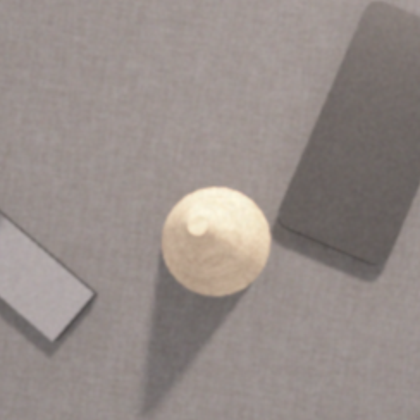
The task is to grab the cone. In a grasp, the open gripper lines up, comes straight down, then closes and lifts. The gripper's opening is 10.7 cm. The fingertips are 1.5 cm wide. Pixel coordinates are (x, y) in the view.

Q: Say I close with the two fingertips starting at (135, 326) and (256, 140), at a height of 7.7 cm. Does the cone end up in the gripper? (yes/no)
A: yes
